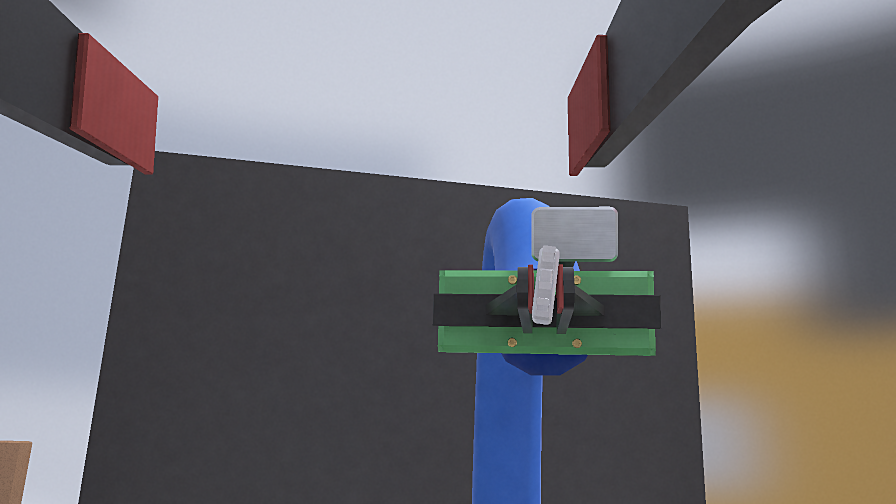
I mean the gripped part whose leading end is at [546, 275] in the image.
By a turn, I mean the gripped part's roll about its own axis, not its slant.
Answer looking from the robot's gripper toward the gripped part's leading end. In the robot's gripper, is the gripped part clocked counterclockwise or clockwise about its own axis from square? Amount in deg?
6.9° counterclockwise
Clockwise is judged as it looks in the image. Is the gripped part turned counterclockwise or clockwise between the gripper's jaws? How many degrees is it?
6.9° clockwise
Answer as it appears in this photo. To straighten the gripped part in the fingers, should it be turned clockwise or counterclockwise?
Counterclockwise
